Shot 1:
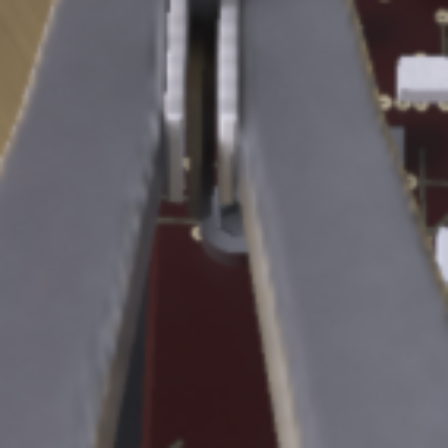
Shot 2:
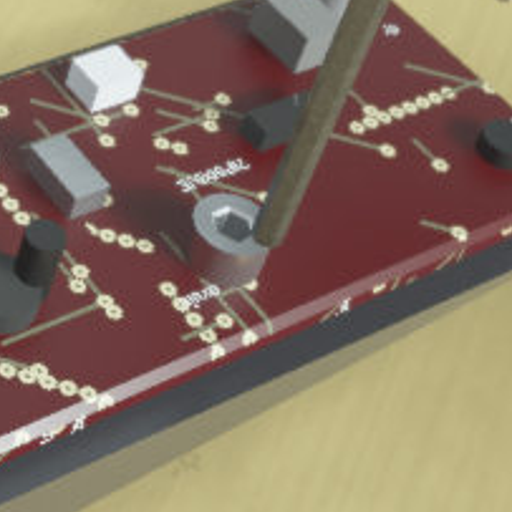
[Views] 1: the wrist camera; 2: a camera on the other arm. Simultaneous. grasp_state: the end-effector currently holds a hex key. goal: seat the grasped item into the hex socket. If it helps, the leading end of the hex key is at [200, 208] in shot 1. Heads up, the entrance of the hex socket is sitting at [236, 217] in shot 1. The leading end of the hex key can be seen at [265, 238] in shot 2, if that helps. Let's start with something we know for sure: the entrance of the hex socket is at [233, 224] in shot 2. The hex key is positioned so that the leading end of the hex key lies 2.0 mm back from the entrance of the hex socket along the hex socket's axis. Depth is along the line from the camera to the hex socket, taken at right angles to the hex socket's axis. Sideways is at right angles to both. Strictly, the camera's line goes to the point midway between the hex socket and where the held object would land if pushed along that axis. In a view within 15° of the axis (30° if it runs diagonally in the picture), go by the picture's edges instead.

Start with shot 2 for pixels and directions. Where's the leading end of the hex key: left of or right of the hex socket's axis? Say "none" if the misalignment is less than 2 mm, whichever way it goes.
Right

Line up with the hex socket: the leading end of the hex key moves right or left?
Left

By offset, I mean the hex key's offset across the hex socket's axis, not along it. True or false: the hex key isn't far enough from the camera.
True
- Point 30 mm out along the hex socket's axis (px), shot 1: [244, 107]
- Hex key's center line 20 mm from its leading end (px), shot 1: [201, 137]
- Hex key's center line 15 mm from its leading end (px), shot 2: [314, 126]
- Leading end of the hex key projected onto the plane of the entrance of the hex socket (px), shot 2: [258, 252]
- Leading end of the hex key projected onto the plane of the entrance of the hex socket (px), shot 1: [200, 214]
